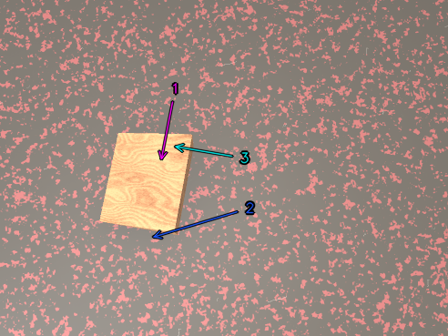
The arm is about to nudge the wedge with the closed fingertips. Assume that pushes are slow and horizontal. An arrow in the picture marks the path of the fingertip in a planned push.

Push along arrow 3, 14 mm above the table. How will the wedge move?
It slides, and turns counterclockwise by about 20° (seen from above).
